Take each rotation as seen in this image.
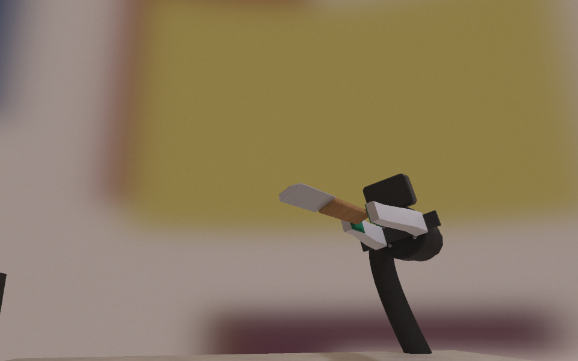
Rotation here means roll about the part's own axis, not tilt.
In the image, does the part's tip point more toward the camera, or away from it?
Toward
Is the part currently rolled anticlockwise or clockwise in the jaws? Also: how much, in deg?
14° anticlockwise
